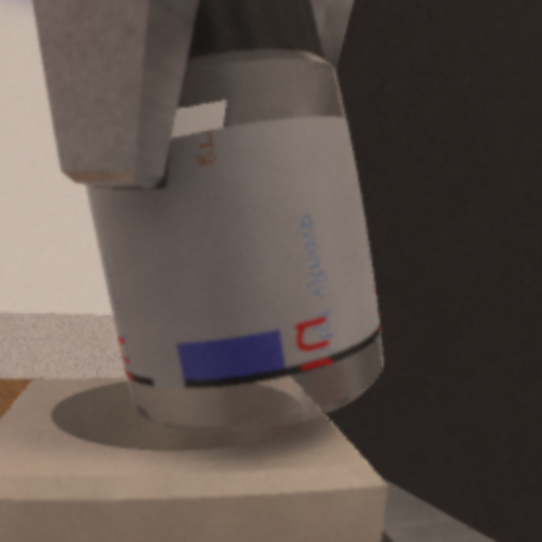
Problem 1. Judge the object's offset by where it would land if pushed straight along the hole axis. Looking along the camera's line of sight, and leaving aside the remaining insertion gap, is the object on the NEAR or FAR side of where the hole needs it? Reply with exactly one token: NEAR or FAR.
NEAR
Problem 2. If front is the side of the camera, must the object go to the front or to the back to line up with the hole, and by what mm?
To the back, 7.4 mm.
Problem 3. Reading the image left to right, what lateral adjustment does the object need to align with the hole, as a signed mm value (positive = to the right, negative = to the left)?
-14.2 mm
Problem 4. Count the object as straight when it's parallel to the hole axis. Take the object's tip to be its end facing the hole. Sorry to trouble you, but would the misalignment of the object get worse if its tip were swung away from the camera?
Yes
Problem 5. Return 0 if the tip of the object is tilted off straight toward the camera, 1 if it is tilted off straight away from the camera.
1
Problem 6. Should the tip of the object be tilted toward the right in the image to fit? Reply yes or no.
no
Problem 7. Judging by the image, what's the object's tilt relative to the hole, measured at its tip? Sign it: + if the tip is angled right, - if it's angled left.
9°
